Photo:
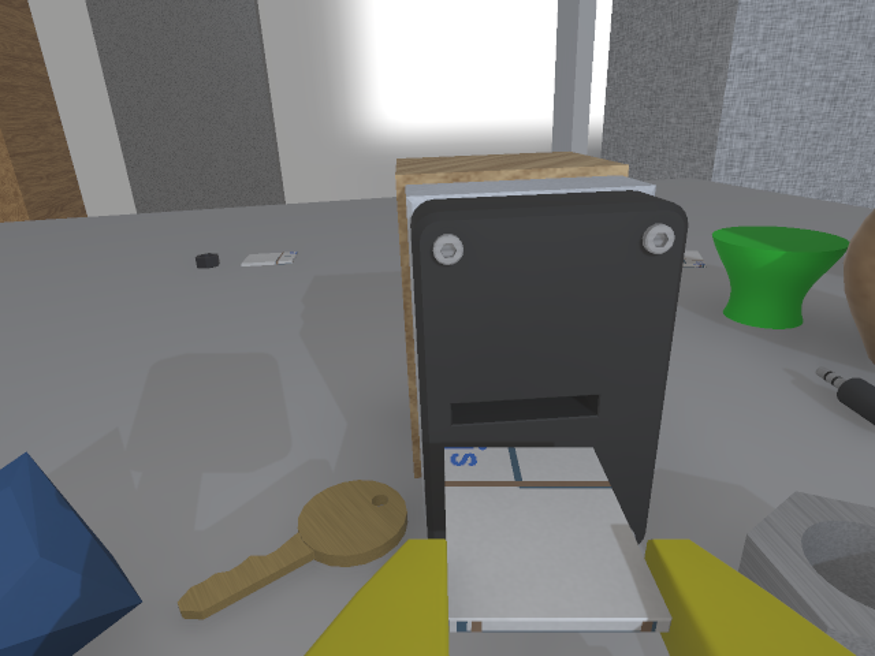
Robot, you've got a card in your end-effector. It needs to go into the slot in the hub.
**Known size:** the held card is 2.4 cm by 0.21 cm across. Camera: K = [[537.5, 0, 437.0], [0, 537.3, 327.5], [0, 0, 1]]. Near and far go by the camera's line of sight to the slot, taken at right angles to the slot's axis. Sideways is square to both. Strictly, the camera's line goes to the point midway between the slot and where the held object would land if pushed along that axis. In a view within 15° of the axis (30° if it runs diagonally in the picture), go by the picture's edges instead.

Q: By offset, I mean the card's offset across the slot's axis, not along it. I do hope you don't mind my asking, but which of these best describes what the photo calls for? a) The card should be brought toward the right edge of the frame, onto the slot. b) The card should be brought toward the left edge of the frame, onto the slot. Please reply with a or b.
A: a
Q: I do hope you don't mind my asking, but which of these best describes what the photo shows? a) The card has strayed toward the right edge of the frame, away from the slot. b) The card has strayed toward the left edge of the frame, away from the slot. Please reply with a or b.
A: b
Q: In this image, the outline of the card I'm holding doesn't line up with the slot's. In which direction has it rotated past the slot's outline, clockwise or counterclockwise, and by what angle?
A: Clockwise, 2°.
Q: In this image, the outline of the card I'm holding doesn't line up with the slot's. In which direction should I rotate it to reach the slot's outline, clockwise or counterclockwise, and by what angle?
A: Counterclockwise, 2°.
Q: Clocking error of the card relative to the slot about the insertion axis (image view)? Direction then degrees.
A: CW 2 deg
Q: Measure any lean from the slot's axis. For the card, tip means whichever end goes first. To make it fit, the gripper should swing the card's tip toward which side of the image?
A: Left
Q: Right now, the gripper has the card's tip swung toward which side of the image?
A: Right
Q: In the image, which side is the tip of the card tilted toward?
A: Right
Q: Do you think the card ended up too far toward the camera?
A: No
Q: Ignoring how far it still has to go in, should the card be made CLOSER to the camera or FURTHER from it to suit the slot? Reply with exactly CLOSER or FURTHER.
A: CLOSER
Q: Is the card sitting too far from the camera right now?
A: Yes
